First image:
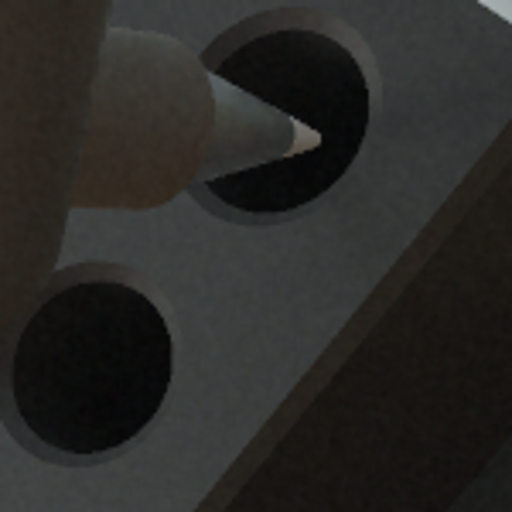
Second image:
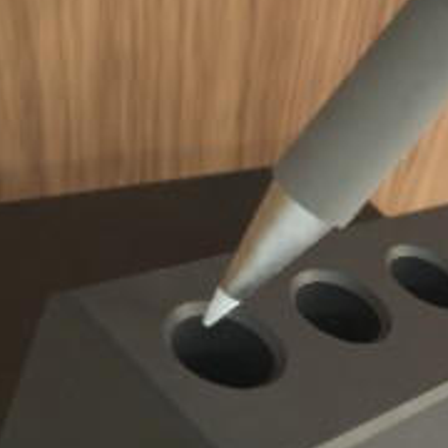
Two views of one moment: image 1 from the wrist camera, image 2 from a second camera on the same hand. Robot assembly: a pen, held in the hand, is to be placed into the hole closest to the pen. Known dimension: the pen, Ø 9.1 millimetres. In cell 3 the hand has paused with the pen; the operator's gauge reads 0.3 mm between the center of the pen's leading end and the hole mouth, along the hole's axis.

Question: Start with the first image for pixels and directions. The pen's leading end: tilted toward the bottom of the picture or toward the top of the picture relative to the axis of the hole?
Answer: Up

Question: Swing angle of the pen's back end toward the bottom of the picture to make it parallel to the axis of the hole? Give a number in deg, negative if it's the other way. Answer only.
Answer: -9

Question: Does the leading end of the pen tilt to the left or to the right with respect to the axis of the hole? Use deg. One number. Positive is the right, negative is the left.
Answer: 14

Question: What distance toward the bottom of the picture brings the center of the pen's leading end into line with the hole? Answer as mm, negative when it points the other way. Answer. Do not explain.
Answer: -2
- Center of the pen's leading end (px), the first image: (314, 139)
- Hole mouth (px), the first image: (273, 117)
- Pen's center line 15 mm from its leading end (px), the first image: (172, 126)
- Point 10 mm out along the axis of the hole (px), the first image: (219, 70)
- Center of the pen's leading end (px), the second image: (206, 322)
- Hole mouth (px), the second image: (227, 343)
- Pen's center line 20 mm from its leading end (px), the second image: (323, 179)
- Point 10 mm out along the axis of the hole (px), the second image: (261, 271)
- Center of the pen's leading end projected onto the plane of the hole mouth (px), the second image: (205, 324)
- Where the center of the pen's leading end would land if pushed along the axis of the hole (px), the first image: (315, 141)
